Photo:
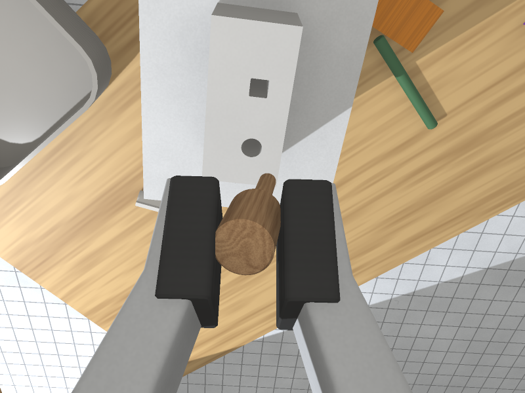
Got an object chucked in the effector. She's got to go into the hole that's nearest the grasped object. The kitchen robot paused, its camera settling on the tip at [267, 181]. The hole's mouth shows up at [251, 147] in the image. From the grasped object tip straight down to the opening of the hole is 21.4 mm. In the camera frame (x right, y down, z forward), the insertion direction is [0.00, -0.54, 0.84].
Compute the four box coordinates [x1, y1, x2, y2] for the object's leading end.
[259, 173, 276, 189]
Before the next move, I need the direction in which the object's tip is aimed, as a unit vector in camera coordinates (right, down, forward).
[0.14, -0.37, 0.92]
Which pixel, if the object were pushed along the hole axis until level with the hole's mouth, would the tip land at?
[266, 147]
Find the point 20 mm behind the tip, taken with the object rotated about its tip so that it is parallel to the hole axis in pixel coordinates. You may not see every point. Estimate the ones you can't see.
[269, 223]
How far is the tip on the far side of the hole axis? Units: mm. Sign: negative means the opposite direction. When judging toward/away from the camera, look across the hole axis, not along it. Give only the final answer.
-0.2
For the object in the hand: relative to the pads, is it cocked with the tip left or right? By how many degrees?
9° right
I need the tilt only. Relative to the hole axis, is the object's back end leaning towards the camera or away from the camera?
Towards
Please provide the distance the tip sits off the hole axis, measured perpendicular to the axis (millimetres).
4.8
